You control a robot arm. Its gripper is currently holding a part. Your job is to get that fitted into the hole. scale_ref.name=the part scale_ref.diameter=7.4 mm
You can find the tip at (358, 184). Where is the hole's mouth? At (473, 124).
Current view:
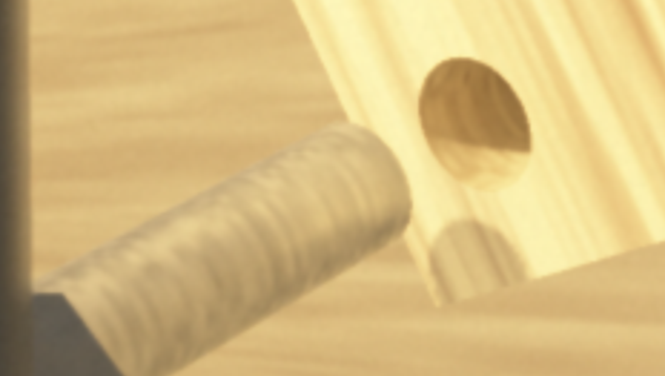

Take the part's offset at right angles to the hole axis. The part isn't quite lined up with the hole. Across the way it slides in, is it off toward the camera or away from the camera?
away

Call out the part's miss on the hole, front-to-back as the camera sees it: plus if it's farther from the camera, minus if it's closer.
+3.5 mm

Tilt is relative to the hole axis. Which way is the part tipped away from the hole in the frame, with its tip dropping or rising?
rising

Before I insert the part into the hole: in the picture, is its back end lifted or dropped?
Dropped

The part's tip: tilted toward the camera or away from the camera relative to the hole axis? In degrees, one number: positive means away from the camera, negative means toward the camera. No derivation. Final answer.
1.7

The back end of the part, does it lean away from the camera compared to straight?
No

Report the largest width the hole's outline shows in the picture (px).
143 px

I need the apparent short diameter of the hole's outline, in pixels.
103 px

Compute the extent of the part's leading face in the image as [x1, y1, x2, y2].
[307, 121, 412, 246]

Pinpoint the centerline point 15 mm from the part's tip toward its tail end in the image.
(165, 293)

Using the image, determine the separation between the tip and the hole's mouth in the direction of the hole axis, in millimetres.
6.3 mm

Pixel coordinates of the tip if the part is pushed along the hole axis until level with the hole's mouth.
(434, 146)

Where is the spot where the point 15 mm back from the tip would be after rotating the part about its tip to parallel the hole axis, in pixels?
(156, 286)
